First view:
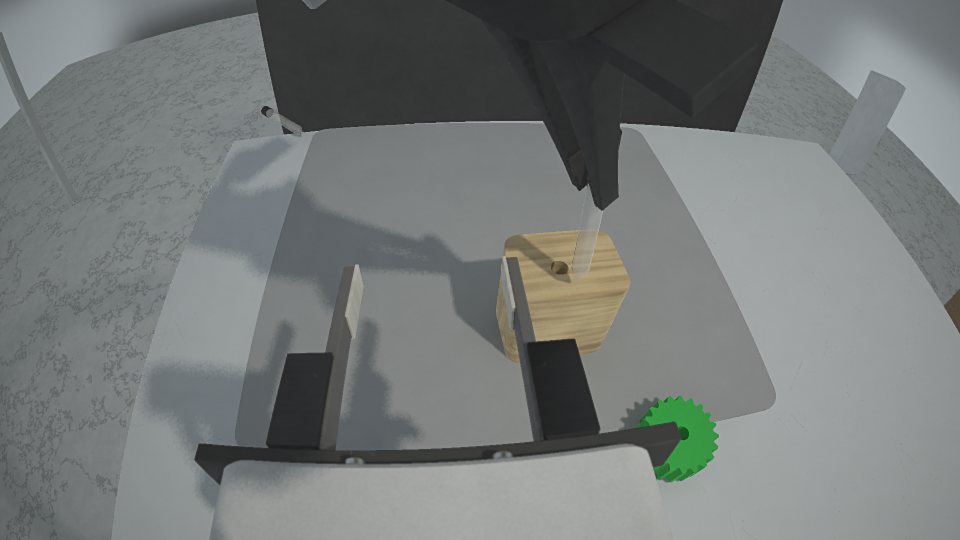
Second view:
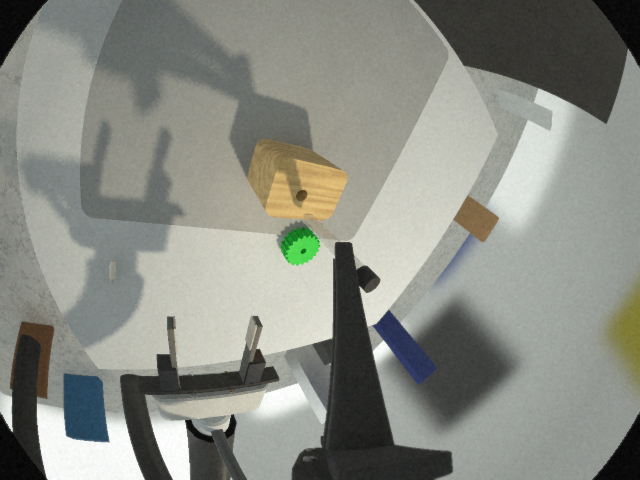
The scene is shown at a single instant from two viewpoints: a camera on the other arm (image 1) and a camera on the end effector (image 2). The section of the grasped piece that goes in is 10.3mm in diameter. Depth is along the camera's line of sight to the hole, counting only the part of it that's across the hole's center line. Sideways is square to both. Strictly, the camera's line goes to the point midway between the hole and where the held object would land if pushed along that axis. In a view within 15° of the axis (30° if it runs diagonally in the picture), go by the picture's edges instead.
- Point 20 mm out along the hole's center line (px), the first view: [565, 244]

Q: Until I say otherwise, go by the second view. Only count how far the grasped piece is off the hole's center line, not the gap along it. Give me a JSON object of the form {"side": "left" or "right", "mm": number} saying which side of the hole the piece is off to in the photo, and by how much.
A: {"side": "left", "mm": 9}

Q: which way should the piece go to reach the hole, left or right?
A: right
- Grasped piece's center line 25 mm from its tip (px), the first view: [585, 246]
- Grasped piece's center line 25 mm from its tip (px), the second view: [317, 228]
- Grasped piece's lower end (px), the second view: [304, 214]

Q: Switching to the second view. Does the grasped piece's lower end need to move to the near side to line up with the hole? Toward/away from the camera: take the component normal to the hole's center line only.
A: Yes

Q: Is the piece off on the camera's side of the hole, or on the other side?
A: the other side
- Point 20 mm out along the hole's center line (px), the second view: [312, 206]
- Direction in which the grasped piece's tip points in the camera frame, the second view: [-0.48, -0.52, 0.70]

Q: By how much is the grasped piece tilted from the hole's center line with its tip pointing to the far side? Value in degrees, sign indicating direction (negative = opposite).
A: 4

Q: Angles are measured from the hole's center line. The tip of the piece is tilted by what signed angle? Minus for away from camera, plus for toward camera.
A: -4°
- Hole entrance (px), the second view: [301, 195]
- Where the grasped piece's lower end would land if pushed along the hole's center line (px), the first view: [575, 286]
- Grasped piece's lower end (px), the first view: [577, 278]

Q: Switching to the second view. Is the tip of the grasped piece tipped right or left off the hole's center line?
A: Left

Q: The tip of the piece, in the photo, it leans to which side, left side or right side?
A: left
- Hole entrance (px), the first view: [559, 267]
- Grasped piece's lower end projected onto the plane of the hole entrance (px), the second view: [301, 210]

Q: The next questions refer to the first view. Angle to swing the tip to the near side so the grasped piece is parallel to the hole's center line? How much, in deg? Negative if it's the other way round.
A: -3

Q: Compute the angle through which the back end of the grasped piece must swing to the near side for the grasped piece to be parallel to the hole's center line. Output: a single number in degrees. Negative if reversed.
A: 3

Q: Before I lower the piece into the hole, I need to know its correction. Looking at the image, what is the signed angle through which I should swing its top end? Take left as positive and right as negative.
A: -4°

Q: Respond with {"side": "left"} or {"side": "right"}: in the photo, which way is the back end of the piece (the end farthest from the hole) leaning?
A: {"side": "left"}
